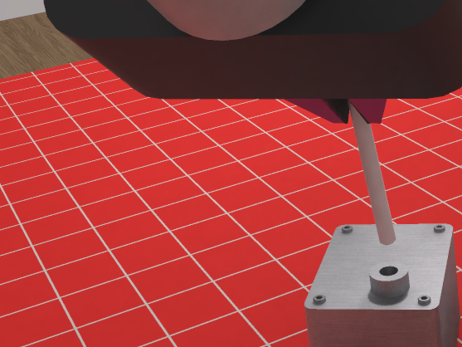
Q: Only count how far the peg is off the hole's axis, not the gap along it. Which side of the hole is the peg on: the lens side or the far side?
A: the lens side

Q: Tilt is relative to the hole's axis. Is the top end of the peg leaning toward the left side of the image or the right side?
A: Left side

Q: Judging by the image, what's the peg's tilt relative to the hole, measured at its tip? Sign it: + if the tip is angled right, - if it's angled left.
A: 6.4°

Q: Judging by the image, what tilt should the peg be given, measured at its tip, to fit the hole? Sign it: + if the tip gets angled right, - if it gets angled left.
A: -6.4°

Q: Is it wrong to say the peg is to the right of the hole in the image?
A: No

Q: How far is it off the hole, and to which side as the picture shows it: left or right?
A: 0.9 mm to the right
